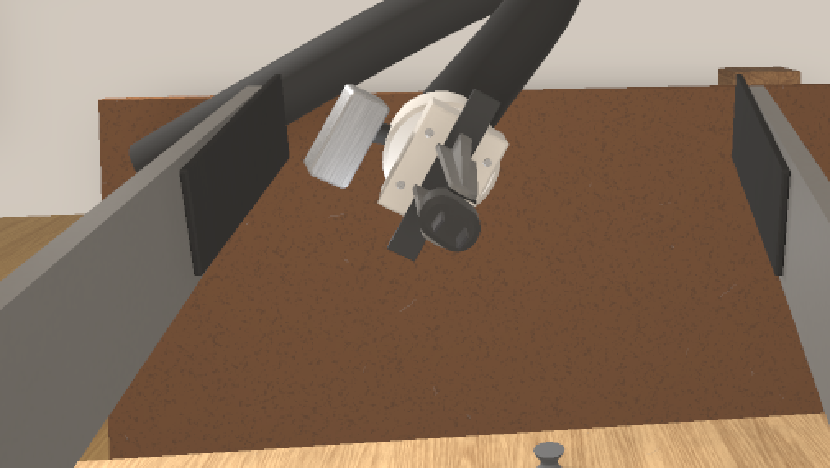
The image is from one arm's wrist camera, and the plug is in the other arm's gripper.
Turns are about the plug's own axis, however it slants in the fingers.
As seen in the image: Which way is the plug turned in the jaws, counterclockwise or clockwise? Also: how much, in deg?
7° clockwise
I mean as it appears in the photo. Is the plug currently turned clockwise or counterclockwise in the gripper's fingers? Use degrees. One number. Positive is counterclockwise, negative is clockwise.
-7
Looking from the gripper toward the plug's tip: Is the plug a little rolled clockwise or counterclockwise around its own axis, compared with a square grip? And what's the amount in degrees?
7° counterclockwise
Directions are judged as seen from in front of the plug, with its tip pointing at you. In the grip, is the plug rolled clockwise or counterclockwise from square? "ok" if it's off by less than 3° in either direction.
Clockwise
